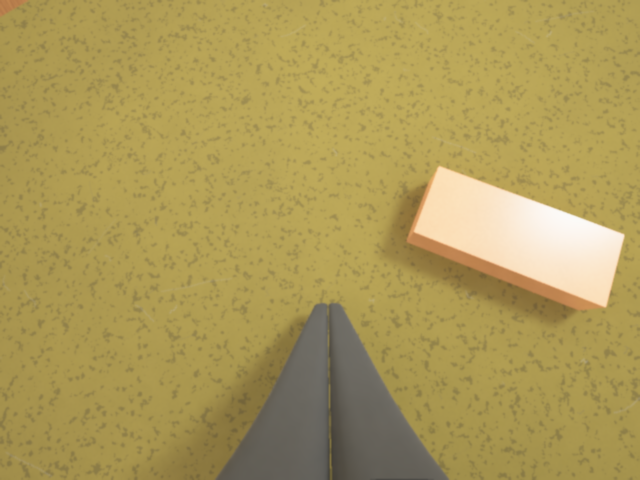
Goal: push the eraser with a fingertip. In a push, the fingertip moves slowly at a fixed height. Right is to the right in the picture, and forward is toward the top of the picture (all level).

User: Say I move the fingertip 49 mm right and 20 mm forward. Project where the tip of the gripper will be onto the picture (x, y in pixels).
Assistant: [500, 236]

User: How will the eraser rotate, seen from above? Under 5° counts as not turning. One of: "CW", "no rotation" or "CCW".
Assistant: CW
